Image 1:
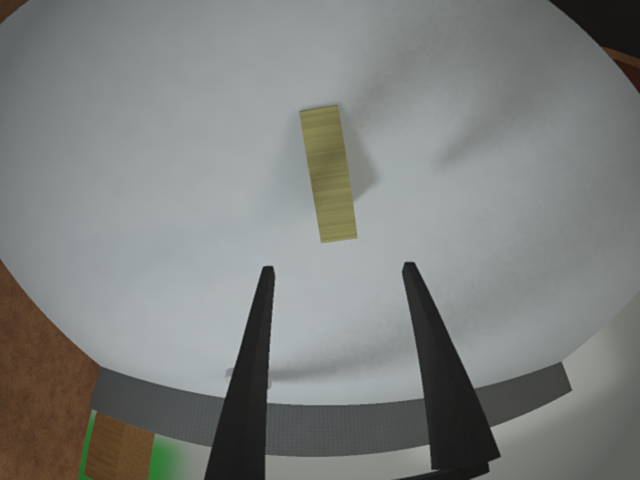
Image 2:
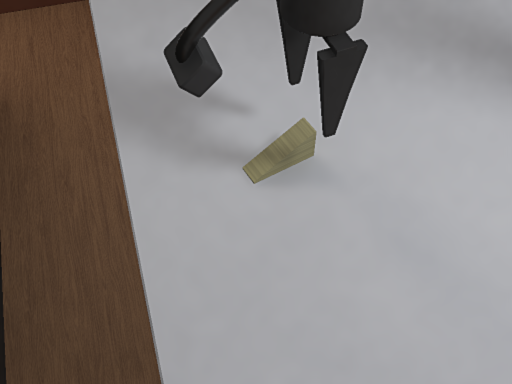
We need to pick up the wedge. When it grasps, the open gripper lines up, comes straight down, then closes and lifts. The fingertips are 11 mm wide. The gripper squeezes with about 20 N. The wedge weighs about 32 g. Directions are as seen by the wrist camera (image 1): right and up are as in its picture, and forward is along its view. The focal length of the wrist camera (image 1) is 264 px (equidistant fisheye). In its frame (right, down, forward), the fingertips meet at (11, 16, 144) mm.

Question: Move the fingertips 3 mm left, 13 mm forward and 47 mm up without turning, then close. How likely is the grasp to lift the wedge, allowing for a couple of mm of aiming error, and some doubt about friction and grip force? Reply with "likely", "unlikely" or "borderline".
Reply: likely

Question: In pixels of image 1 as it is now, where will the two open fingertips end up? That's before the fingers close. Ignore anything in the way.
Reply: (274, 190) and (391, 188)

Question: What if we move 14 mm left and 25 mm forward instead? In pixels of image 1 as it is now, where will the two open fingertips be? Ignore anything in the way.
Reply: (260, 266) and (370, 263)

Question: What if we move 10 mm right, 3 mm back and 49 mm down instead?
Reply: (293, 355) and (416, 348)

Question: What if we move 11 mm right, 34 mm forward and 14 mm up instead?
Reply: (299, 244) and (403, 241)

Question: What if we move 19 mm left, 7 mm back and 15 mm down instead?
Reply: (239, 299) and (372, 297)
